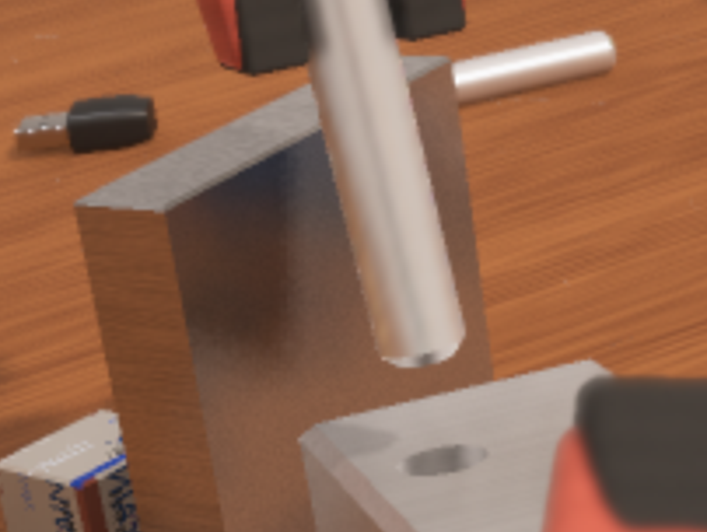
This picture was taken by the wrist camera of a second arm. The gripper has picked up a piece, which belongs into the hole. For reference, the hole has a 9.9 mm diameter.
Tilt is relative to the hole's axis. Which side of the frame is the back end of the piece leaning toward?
Left
